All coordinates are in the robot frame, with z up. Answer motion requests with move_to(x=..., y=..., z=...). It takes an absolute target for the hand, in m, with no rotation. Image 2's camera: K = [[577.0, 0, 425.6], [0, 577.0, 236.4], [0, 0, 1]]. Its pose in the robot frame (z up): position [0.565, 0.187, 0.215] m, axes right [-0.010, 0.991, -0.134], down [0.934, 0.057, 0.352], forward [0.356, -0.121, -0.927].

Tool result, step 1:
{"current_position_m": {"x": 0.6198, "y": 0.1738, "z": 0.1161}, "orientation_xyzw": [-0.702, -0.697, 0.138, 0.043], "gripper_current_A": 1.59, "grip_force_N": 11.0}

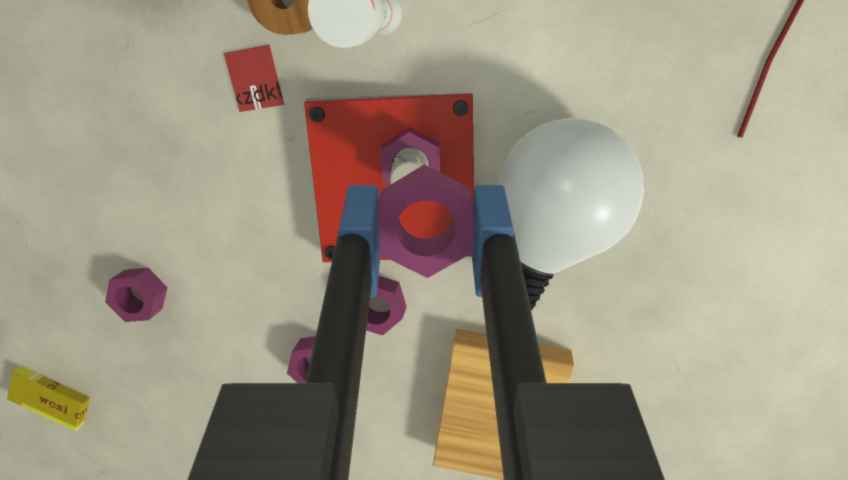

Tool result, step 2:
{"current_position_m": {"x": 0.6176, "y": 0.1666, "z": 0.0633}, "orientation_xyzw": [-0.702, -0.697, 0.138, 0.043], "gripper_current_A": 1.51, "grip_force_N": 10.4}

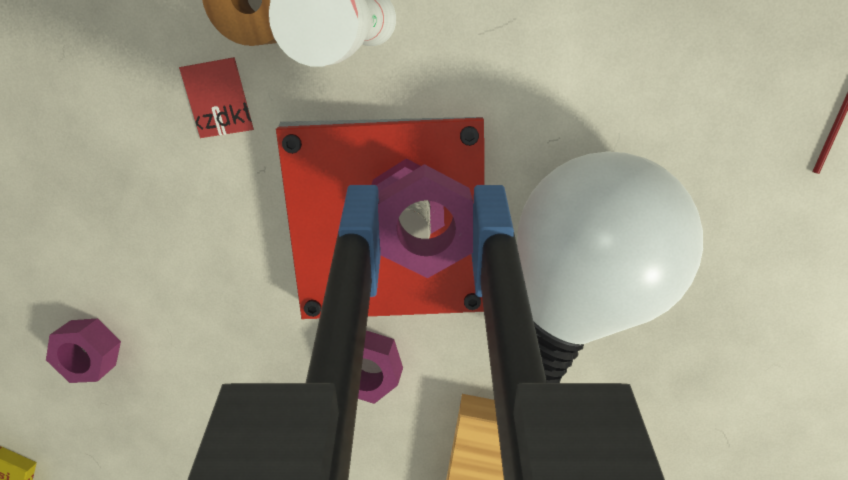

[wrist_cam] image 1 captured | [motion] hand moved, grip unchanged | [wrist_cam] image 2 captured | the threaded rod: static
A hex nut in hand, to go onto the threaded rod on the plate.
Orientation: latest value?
[-0.702, -0.697, 0.138, 0.043]

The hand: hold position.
move_to(x=0.6176, y=0.1666, z=0.0633)

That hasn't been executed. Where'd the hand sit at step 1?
{"x": 0.6198, "y": 0.1738, "z": 0.1161}
